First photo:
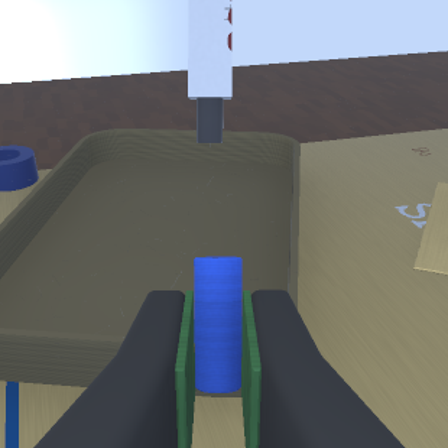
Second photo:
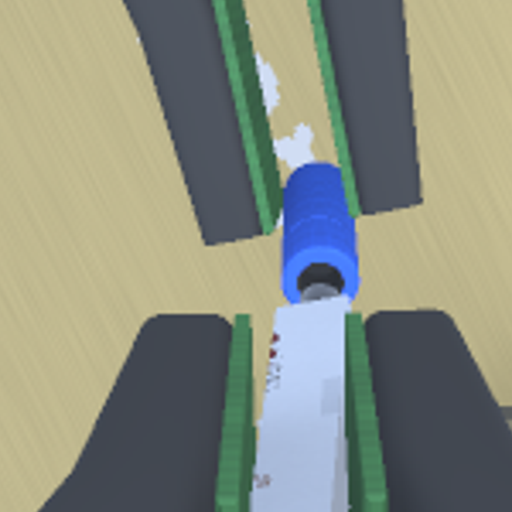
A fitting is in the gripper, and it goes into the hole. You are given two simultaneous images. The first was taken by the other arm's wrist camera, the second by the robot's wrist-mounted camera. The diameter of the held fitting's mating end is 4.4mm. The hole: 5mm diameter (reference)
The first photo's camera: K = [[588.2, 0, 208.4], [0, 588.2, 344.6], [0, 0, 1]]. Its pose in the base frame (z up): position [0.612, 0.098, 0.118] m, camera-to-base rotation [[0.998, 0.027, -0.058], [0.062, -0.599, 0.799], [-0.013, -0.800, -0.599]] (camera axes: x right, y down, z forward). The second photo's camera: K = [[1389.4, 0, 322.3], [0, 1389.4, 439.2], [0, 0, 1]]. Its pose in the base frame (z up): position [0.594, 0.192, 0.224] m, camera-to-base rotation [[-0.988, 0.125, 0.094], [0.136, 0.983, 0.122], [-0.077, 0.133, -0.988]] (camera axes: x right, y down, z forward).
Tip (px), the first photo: [209, 143]
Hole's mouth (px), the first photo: [218, 257]
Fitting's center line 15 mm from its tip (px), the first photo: [210, 42]
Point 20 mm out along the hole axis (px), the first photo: [217, 144]
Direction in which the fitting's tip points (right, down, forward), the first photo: [-0.01, 0.95, 0.32]
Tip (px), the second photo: [320, 303]
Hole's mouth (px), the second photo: [320, 283]
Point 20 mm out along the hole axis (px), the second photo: [323, 375]
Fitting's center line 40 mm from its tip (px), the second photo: [301, 491]
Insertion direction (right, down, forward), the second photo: [-0.01, -0.56, 0.83]
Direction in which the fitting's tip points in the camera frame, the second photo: [0.03, -0.43, 0.90]
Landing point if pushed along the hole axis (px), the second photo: [318, 221]
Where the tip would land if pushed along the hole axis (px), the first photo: [210, 258]
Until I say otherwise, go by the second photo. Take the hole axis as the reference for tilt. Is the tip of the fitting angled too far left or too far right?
Too far right
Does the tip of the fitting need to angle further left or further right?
Further left
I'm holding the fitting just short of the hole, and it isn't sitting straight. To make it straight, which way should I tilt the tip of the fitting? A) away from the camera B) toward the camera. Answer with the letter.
B
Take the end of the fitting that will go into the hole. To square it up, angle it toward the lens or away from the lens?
Toward the lens
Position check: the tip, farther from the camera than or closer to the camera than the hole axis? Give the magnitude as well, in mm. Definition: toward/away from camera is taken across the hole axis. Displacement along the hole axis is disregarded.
Closer, 7.7 mm
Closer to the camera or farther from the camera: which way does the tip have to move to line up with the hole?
Farther
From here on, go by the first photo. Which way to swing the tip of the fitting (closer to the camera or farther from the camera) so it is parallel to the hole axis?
Closer
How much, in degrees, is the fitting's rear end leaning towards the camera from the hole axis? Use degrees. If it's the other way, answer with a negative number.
9
